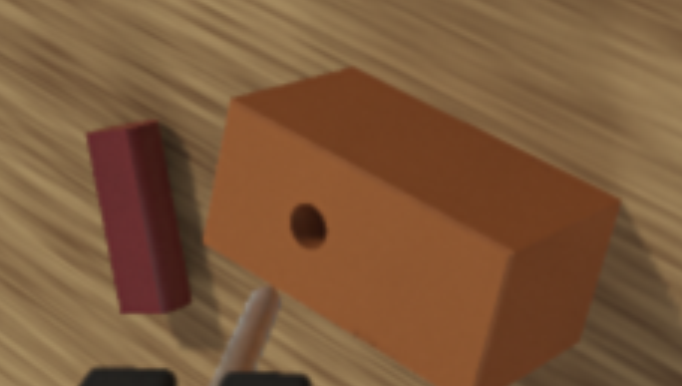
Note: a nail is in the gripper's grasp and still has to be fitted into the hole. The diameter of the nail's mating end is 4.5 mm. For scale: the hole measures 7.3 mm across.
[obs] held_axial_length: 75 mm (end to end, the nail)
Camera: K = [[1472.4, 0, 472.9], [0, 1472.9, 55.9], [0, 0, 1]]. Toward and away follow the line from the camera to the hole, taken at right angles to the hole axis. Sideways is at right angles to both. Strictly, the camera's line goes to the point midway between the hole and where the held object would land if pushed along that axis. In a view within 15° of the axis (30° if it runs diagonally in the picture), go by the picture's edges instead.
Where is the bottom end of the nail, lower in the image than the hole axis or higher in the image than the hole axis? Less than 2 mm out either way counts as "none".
Lower
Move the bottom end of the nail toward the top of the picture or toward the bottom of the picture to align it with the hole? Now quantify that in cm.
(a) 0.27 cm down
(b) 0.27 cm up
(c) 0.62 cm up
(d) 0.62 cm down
c
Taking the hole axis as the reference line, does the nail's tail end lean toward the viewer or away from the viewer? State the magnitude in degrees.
Toward, 31°
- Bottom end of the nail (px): (272, 287)
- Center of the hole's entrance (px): (308, 226)
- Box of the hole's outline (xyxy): [289, 202, 326, 250]
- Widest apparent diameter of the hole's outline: 49 px
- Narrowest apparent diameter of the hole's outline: 35 px
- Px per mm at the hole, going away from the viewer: 4.9
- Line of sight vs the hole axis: 44°
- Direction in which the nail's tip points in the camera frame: [0.00, -0.17, 0.99]
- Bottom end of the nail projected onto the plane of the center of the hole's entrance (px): (321, 266)
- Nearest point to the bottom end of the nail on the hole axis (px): (258, 245)
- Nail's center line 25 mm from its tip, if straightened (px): (141, 342)
